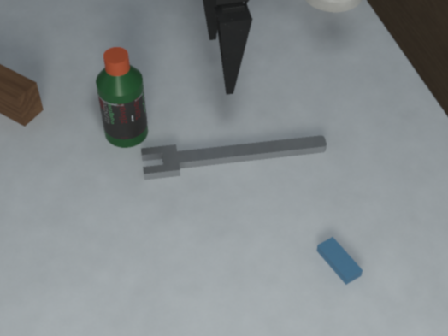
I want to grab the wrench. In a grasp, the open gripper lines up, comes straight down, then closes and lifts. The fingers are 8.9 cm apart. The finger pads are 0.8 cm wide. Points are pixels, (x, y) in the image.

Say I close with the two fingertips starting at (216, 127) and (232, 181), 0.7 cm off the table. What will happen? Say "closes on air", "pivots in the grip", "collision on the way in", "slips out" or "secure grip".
secure grip
